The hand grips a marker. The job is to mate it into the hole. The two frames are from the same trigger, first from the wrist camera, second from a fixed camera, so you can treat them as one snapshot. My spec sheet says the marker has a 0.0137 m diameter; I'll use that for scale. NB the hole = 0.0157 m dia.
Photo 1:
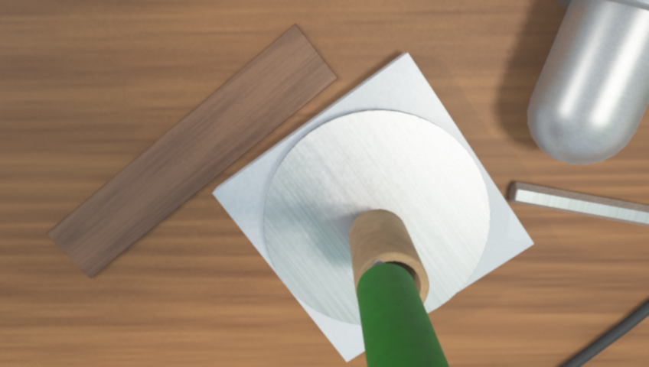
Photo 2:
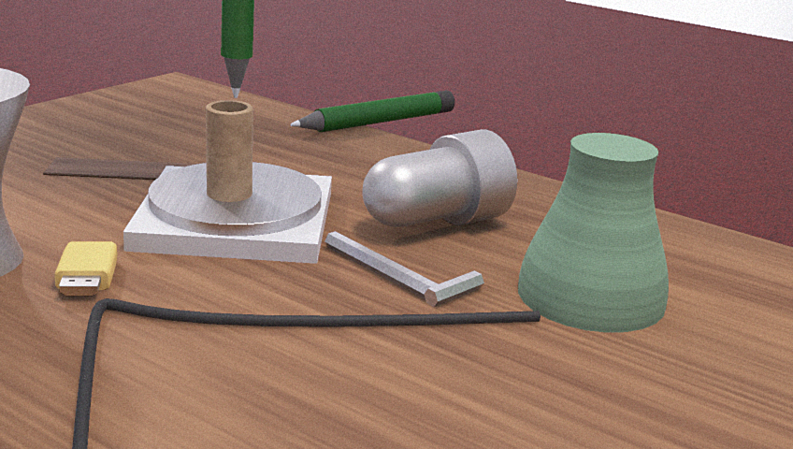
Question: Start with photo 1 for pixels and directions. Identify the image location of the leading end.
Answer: x=378, y=262
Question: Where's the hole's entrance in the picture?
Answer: x=392, y=287
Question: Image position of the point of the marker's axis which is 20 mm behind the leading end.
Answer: x=386, y=293
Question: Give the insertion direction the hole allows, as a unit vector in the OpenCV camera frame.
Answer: [0.00, -0.25, 0.97]
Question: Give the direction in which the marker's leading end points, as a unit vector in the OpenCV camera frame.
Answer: [0.00, -0.22, 0.98]
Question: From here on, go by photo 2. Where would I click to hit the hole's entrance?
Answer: x=229, y=106
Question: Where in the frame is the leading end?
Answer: x=235, y=97
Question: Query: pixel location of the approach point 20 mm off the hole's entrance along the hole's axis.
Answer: x=229, y=61
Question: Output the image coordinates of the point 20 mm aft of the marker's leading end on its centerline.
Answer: x=236, y=52
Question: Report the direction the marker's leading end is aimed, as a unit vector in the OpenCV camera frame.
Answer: [-0.08, 0.93, 0.37]
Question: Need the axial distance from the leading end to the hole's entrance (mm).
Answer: 1.6
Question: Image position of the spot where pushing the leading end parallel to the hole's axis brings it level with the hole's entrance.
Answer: x=235, y=101
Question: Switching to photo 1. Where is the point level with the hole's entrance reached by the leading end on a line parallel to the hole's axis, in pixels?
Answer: x=377, y=259
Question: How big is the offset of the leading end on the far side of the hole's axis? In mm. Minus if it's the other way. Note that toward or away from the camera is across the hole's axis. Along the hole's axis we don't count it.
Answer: -8.9
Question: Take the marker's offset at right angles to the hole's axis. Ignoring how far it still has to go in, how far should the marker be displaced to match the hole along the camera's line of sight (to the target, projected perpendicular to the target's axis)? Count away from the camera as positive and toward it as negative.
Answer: +8.9 mm
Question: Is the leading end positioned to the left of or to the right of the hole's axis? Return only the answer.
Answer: left
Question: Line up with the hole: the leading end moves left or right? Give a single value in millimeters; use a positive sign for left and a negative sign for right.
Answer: -2.0
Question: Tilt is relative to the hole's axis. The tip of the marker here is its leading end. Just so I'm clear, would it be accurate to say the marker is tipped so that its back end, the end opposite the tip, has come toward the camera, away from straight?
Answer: Yes
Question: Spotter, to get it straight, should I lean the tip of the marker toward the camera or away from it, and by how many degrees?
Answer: Toward the camera, 2°
